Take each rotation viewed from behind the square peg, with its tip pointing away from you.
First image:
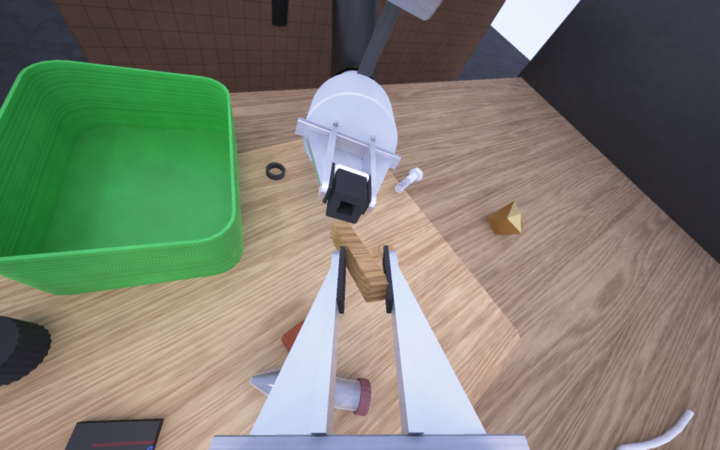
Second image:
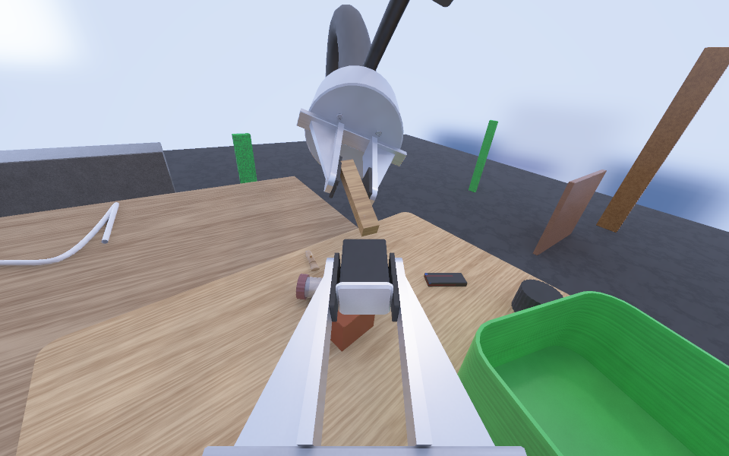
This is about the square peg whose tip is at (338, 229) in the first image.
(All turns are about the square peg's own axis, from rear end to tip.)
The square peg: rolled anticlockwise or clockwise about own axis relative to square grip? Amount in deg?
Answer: clockwise, 17°
